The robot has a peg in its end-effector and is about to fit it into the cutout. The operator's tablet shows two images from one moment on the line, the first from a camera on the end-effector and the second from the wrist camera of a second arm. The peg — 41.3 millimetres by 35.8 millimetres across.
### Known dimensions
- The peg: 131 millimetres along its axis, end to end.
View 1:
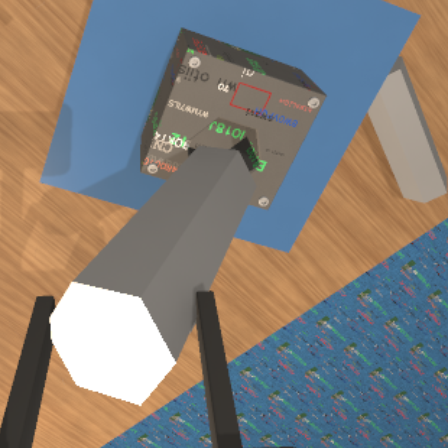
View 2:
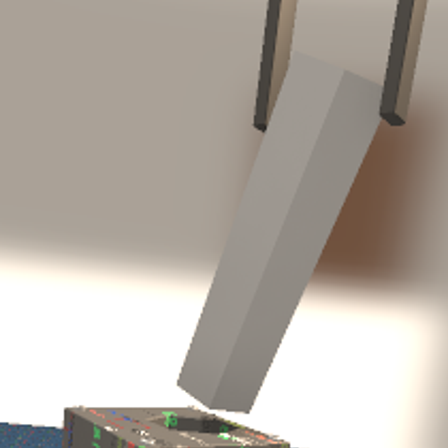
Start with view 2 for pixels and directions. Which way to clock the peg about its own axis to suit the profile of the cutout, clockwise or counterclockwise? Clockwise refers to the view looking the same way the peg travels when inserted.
Clockwise

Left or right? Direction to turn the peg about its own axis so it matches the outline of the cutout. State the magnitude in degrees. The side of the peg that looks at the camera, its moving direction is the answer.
Left, 20 degrees

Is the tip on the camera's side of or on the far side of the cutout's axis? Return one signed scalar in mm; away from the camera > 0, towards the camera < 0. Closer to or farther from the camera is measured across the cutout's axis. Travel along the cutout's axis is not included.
2.1

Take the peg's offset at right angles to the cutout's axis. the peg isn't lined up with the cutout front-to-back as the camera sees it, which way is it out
back, away from the camera

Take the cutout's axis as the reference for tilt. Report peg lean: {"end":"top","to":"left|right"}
{"end":"top","to":"right"}

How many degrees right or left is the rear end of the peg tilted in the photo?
13° right.

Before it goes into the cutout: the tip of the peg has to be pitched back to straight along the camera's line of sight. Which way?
Toward the lens

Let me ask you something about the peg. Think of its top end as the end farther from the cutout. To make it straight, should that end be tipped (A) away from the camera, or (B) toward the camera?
A

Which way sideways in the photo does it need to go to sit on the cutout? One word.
left

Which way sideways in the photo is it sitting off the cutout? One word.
right
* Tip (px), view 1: [217, 180]
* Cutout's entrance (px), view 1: [224, 154]
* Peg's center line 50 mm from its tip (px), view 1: [189, 221]
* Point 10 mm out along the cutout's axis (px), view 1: [227, 162]
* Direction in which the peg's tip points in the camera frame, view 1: [0.35, -0.26, 0.90]
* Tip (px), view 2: [216, 390]
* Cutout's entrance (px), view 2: [193, 423]
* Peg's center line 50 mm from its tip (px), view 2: [256, 289]
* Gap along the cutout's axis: 16.6 mm
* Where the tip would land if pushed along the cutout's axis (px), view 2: [212, 424]
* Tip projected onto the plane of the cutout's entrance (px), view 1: [213, 165]
